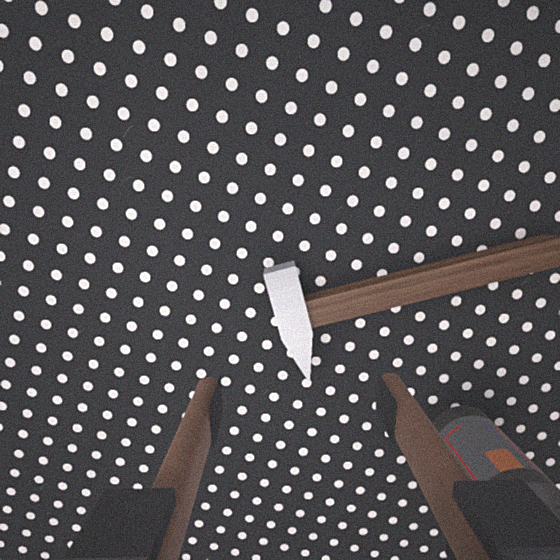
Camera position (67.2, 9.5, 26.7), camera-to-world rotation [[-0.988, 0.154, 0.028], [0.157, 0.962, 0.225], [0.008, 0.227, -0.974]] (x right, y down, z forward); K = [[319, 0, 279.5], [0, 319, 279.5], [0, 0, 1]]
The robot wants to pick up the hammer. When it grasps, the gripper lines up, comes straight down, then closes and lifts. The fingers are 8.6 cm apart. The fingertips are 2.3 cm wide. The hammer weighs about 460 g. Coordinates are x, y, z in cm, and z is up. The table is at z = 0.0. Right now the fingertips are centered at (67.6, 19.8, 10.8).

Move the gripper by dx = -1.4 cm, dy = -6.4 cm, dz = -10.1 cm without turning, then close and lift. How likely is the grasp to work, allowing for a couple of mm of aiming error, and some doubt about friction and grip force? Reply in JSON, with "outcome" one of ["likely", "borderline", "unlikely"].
{"outcome": "borderline"}
